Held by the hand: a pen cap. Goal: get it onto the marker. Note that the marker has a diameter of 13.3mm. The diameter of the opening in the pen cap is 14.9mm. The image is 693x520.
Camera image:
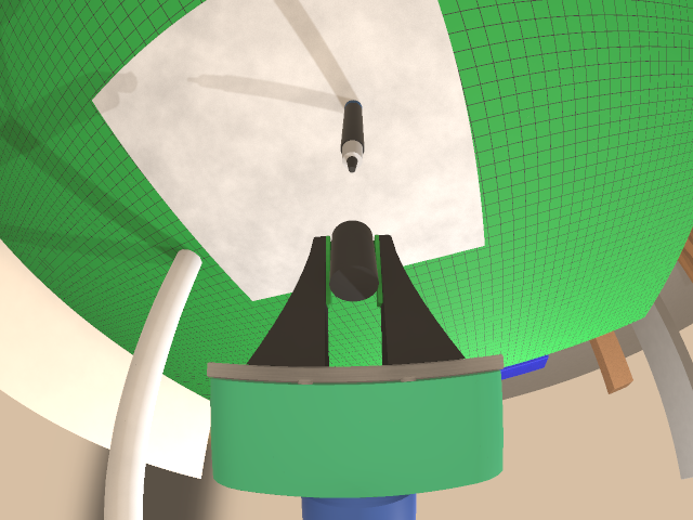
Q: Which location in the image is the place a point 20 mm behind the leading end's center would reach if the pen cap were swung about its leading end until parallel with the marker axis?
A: (351, 270)
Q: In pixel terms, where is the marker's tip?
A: (352, 169)
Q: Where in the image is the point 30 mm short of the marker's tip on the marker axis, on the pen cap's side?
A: (351, 199)
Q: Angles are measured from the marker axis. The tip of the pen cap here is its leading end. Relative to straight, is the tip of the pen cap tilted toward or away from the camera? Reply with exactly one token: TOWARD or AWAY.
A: AWAY
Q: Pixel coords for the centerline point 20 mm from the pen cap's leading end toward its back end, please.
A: (353, 266)
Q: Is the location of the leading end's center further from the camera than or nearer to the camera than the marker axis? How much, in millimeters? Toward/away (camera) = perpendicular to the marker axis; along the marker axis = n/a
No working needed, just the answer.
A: 7.3 mm further
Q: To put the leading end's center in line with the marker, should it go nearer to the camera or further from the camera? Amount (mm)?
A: 7.3 mm nearer
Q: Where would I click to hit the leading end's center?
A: (352, 237)
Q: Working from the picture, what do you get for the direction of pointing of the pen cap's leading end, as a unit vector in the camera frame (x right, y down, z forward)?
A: [-0.01, -0.63, 0.78]
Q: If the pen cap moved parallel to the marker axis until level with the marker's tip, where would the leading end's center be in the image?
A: (353, 180)
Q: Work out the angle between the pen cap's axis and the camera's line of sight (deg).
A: 34.7
